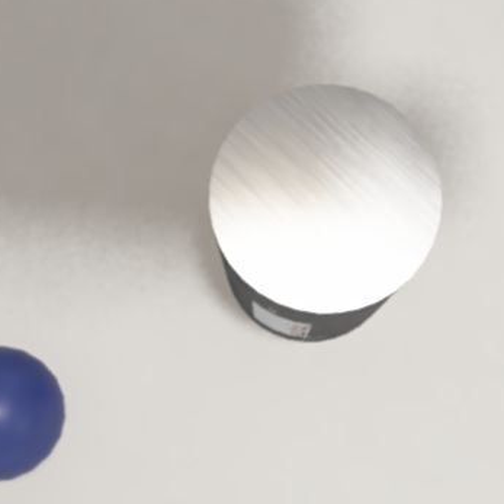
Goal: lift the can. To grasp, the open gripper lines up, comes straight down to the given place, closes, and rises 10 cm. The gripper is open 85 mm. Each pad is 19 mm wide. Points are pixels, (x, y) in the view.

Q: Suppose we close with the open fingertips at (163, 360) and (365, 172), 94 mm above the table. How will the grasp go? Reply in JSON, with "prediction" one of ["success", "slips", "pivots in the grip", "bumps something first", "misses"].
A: {"prediction": "bumps something first"}
